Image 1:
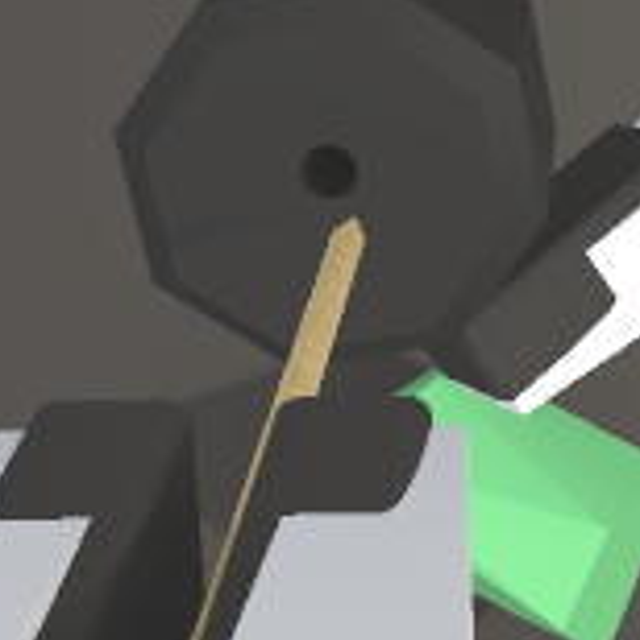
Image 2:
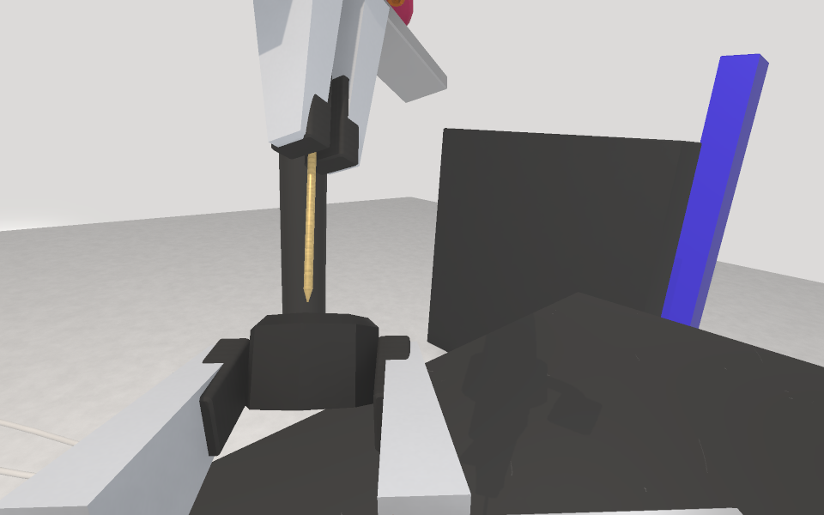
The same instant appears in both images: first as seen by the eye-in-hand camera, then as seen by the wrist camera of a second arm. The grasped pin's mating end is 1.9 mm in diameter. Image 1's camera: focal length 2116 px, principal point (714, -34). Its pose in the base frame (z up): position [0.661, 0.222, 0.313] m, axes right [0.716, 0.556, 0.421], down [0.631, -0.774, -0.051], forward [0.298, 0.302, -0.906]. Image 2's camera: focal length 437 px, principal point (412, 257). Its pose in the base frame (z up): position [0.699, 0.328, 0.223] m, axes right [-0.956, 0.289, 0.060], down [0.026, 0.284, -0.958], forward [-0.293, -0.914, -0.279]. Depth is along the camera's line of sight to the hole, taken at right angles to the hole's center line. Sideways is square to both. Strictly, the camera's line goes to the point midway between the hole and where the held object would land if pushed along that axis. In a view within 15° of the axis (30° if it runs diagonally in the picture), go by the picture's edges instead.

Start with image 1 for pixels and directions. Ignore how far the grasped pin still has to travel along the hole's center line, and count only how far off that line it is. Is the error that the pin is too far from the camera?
Yes
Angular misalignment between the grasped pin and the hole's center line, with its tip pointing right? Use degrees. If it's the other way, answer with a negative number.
0
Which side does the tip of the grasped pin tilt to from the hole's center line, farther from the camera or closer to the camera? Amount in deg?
1° closer
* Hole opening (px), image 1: (329, 172)
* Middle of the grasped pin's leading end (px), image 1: (354, 219)
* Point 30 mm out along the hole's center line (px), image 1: (241, 408)
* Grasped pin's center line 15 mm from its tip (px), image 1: (316, 335)
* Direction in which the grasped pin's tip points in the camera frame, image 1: [-0.02, -0.31, 0.95]
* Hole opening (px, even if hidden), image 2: (319, 318)
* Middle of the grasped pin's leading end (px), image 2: (307, 302)
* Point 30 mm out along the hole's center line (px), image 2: (323, 189)
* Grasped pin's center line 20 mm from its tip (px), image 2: (310, 215)
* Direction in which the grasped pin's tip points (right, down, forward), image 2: [0.03, 0.97, -0.25]
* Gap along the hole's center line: 3.4 mm
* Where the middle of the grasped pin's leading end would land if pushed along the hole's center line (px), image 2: (307, 317)
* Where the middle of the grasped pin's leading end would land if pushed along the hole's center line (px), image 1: (361, 196)
